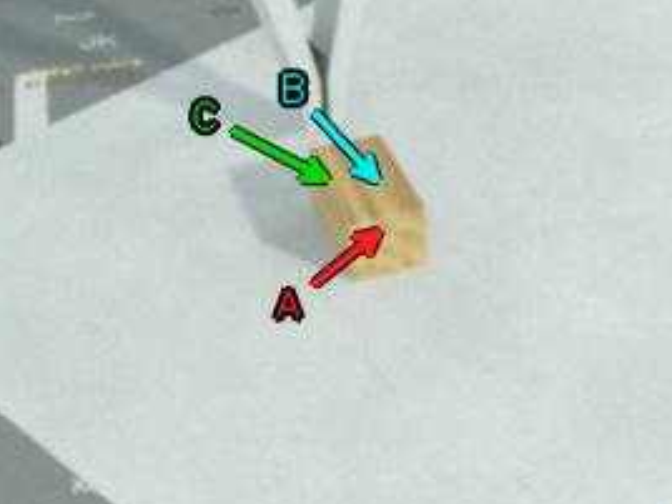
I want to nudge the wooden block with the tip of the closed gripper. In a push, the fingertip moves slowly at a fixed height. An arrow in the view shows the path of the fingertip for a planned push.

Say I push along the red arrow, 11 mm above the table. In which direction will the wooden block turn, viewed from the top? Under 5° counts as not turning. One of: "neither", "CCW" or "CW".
CCW
